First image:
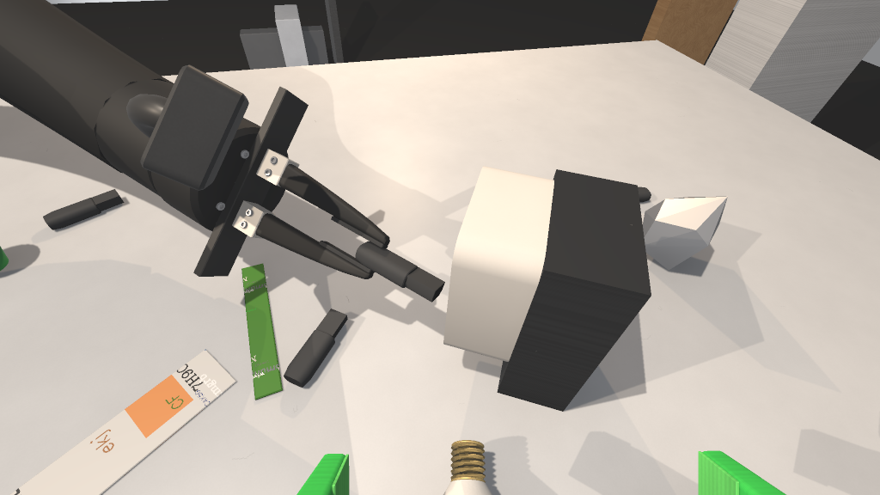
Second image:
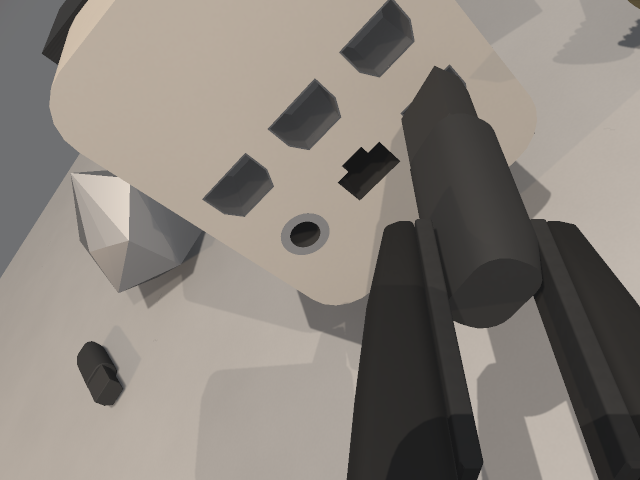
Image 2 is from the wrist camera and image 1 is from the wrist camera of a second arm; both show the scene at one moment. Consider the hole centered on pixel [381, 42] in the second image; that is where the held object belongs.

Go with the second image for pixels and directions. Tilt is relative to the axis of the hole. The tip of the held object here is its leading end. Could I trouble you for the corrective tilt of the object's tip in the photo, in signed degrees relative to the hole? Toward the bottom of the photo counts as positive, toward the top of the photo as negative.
+7°
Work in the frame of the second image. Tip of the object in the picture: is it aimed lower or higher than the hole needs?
higher
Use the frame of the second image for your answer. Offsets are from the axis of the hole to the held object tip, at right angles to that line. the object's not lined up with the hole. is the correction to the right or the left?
to the left
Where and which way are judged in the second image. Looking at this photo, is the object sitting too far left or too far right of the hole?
It's sitting too far right.
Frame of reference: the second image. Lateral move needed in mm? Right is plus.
-8.8 mm
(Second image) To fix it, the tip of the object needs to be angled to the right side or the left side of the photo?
It needs to be angled to the left side.
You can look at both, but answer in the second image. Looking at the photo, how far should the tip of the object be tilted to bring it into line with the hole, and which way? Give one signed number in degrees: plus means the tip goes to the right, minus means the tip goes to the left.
-14°
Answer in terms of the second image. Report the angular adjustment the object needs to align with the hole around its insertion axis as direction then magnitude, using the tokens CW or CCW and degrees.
CW 22
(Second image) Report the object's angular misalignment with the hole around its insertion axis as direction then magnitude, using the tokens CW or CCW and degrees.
CCW 22
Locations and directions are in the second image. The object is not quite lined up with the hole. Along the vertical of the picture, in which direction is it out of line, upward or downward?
Downward
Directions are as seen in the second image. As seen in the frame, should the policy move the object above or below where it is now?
Above
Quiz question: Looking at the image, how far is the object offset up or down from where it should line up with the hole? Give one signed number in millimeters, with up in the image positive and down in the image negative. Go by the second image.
-9.2 mm
